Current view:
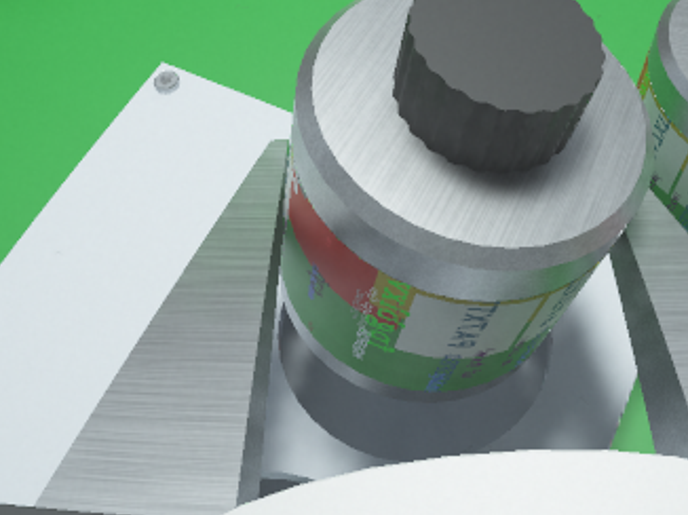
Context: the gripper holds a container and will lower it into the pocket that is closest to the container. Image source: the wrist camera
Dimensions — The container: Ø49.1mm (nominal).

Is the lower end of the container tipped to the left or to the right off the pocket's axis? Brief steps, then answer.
Lower end at [417, 275]
50 mm back along its center line: [486, 94]
If it were straight, that would be at [433, 90]
The difference has a component of 53.0 px to the right
At about 7.75 px/mm, that's 53.0 / 7.75 = 6.8 mm
Its top leans asin(6.8 / 50) = 8° that way, so its lower end points to the left
Answer: left
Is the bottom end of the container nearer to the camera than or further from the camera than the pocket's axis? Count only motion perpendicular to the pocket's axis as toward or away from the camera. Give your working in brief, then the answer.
Lower end at [417, 275], pocket at [416, 329]
Gap along the axis ≈ 12.2 mm
Pushed straight in, it lands at [414, 306]
Its miss has a component of 23.3 px further from the camera
Scale that way ≈ 4.79 px/mm
Offset = 23.3 / 4.79 = 4.9 mm
Answer: further
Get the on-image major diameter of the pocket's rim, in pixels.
274 px
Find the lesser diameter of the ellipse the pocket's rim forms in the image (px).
248 px
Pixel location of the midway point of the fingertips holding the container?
[440, 150]
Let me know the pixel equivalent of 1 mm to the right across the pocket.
5.4
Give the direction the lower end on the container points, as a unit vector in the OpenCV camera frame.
[-0.14, 0.56, 0.82]
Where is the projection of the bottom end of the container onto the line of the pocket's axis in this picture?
[419, 300]
